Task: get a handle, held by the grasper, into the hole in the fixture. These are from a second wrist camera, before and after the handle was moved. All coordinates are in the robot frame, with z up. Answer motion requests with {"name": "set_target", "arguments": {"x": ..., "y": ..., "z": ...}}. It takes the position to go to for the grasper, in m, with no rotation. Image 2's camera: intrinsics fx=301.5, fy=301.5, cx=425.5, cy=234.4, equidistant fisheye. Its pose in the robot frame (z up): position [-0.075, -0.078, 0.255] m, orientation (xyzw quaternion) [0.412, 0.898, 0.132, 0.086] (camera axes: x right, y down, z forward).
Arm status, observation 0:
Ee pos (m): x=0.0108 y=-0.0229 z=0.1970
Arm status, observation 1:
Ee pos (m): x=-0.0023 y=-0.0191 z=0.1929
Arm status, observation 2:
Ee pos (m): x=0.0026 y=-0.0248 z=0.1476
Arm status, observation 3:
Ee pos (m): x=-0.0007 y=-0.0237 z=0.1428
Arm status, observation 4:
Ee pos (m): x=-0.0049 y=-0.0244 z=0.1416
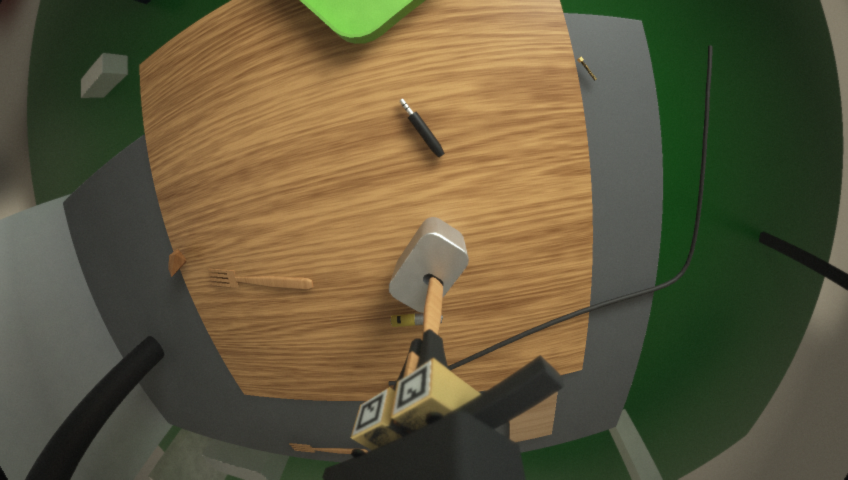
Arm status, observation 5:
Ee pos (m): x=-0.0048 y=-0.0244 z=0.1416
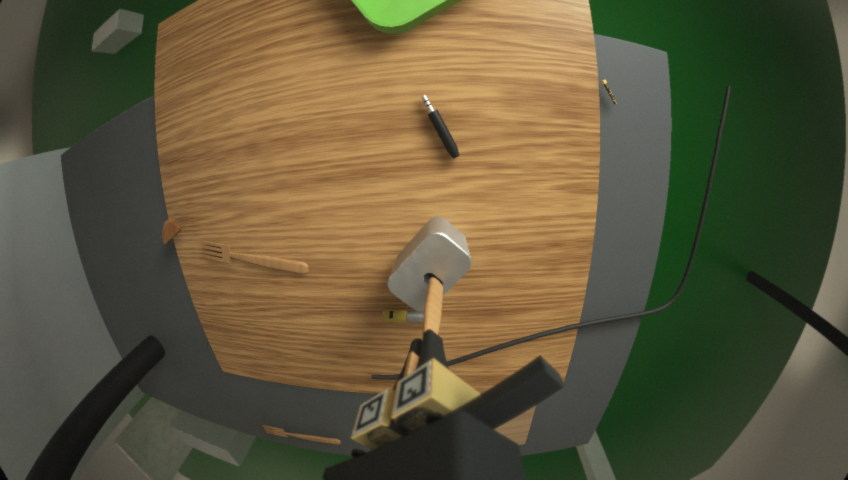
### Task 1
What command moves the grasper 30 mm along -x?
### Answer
{"name": "set_target", "arguments": {"x": -0.0348, "y": -0.0244, "z": 0.1416}}

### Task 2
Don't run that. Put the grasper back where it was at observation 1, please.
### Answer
{"name": "set_target", "arguments": {"x": -0.0023, "y": -0.0191, "z": 0.1929}}
